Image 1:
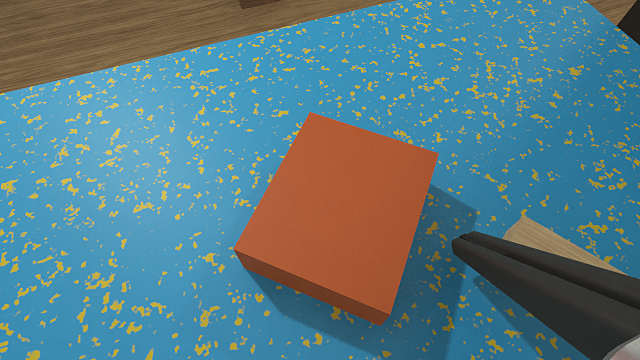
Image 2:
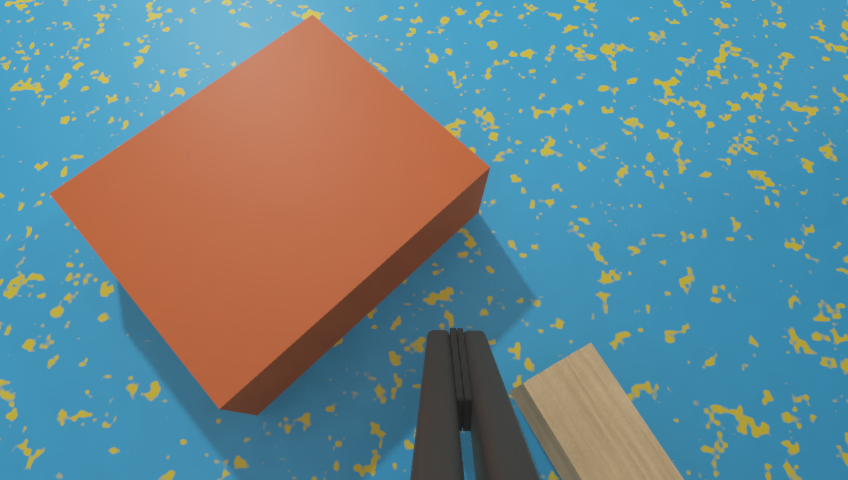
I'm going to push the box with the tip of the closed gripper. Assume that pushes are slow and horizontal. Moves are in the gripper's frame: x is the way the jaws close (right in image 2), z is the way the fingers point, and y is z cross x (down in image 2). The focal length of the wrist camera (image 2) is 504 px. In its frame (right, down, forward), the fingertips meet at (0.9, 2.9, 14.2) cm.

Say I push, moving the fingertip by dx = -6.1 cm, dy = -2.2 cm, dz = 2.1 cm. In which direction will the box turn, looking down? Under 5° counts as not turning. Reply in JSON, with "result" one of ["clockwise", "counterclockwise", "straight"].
{"result": "clockwise"}

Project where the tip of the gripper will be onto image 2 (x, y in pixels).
(254, 238)

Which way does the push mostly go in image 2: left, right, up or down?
left

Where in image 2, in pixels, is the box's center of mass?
(286, 203)

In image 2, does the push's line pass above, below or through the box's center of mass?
Below it
